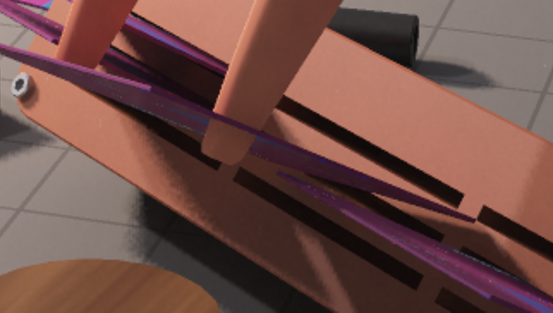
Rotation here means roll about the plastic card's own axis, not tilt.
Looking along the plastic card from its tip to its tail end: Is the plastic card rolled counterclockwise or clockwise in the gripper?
clockwise
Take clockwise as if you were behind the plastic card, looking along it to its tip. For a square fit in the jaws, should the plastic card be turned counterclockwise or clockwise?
clockwise
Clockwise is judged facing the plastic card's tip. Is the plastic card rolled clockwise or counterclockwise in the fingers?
clockwise
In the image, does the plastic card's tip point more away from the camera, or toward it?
away
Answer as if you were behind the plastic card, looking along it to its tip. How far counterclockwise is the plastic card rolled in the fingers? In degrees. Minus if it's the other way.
+9
